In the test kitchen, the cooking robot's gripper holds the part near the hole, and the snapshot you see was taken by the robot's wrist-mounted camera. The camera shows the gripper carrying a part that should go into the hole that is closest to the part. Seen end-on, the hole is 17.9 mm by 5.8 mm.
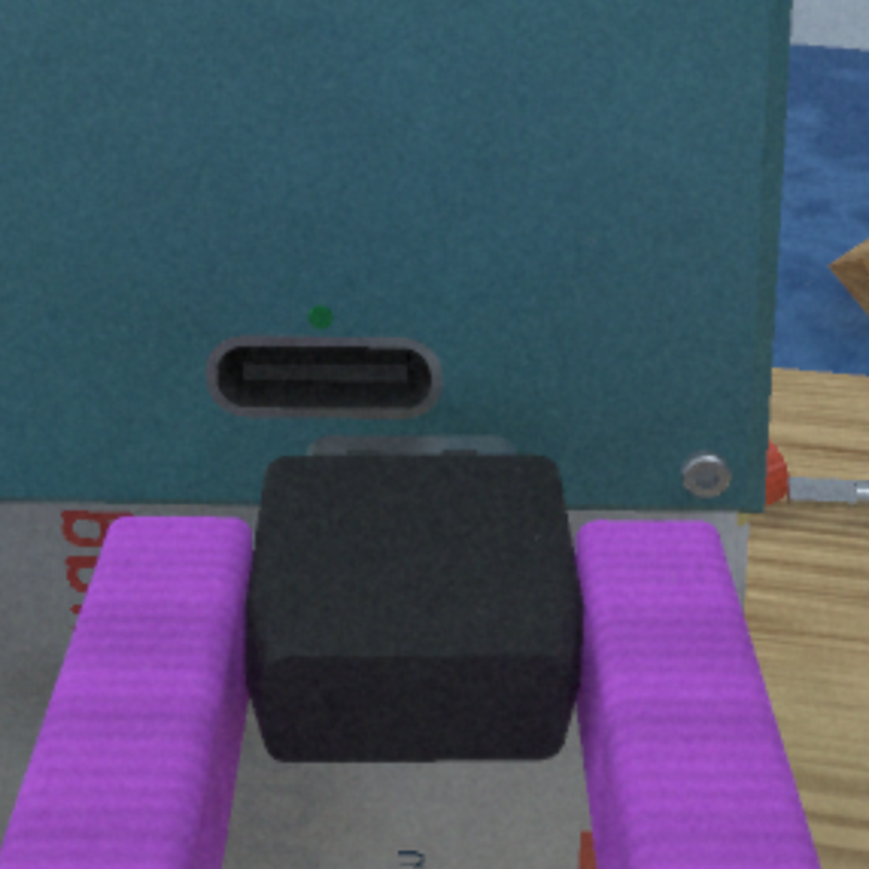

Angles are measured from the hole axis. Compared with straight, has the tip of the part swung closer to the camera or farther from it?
farther
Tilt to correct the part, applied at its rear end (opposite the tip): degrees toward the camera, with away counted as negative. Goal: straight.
-2.2°
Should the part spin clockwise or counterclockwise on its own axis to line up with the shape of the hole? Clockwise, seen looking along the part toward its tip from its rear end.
counterclockwise
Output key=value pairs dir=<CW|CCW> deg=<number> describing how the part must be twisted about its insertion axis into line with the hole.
dir=CCW deg=1.8
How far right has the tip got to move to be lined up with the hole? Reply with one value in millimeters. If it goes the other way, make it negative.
-8.3
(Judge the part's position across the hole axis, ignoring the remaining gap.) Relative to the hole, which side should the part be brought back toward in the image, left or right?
Left
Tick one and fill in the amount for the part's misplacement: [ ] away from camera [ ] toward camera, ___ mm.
Away from camera, 3.4 mm
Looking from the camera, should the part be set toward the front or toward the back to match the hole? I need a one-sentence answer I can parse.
It should be set toward the front.
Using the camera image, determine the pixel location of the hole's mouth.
(323, 377)
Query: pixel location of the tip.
(411, 461)
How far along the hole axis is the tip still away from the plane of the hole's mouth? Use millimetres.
4.6 mm
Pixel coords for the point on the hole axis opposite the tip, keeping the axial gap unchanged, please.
(316, 407)
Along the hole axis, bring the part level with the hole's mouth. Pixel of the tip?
(414, 429)
